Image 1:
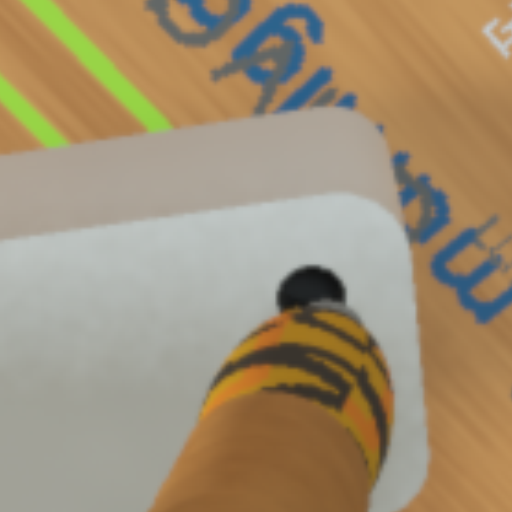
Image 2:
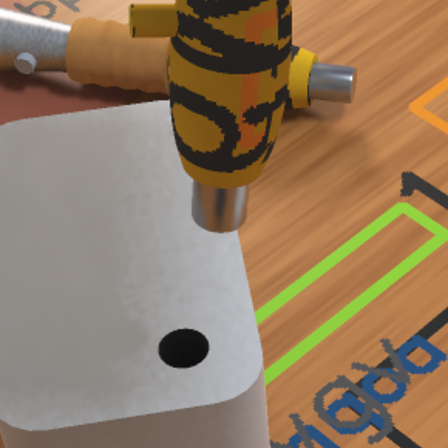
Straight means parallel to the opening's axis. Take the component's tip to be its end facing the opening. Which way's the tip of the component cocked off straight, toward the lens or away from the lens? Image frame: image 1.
Away
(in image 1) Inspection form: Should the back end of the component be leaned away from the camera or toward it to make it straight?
The back end should be leaned 8° away from the camera.
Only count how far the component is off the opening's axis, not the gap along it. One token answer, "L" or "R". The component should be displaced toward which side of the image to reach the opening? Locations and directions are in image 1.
L
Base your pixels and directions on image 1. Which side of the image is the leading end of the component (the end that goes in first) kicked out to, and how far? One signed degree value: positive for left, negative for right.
-7°
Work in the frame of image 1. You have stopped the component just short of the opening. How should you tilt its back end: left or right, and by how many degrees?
Right, 7°
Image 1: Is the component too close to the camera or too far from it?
Too close
